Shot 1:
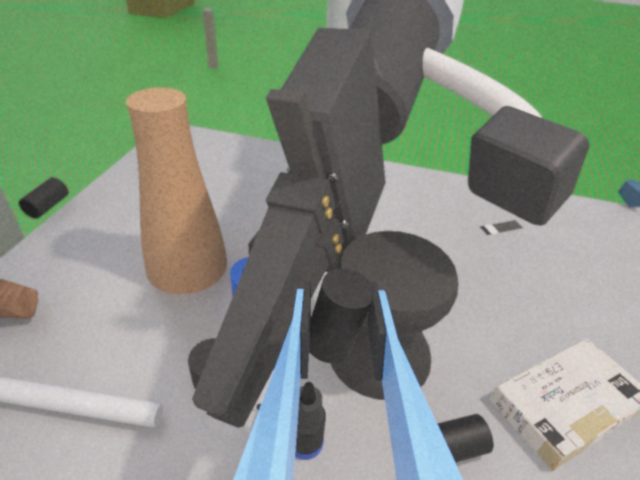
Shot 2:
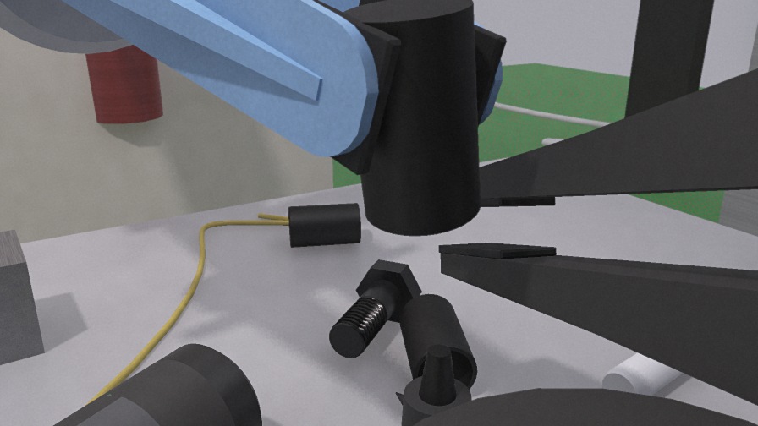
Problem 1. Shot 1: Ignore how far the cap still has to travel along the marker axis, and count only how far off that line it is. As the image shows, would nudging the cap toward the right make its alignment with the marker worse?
Yes
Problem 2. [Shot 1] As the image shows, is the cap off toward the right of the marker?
Yes
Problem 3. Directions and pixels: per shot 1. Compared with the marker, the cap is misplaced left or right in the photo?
Right
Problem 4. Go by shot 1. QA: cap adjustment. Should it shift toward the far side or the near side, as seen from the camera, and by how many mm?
Near side, 0.7 mm
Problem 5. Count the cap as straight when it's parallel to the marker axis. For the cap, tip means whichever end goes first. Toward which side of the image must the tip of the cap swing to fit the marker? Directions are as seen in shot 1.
Right
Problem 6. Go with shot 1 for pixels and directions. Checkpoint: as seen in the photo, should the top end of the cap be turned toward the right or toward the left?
left
